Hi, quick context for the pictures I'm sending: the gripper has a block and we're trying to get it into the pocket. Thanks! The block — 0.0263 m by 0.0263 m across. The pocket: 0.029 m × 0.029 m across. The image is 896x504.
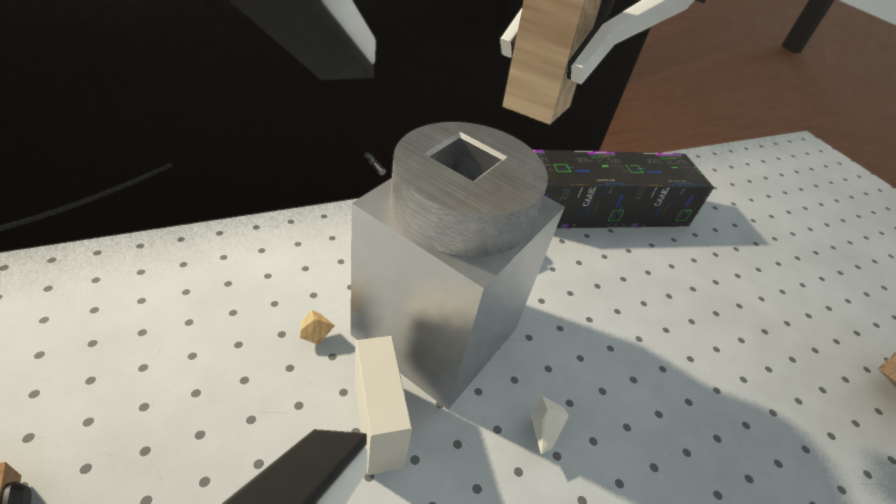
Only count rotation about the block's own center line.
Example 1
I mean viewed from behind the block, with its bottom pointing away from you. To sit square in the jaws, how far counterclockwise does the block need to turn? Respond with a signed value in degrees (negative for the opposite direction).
-4
